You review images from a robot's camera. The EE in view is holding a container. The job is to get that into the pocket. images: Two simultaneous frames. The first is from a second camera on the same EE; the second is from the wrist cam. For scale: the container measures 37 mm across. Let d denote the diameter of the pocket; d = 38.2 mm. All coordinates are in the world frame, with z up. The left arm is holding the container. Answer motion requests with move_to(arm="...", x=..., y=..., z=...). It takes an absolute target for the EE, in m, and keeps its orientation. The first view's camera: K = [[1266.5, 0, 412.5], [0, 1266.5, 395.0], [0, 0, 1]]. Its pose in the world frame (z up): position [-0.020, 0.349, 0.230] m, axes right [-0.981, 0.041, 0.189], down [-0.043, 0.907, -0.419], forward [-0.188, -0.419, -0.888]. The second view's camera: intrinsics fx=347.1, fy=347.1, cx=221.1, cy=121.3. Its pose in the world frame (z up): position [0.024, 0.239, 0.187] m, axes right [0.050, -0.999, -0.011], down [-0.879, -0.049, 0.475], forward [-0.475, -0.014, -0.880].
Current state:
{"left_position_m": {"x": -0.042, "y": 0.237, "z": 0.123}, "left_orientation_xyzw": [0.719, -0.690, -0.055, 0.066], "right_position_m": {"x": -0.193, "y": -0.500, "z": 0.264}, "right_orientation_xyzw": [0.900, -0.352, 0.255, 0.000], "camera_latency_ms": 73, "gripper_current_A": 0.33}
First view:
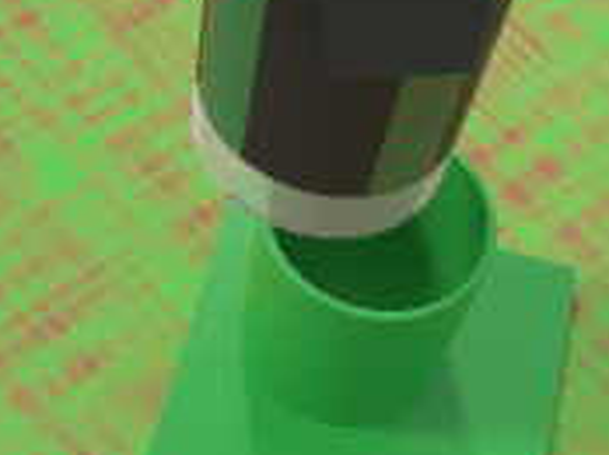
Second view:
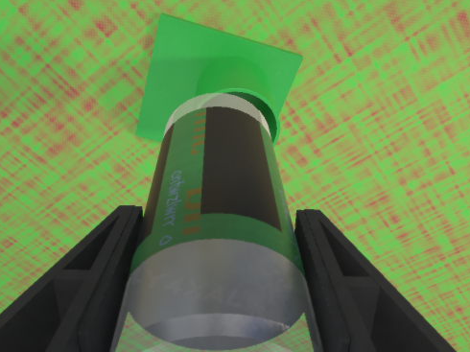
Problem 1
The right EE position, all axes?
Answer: {"x": -0.193, "y": -0.500, "z": 0.264}

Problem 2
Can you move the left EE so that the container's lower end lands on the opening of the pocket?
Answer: move_to(arm="left", x=-0.056, y=0.229, z=0.092)

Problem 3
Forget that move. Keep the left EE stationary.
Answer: move_to(arm="left", x=-0.042, y=0.237, z=0.123)
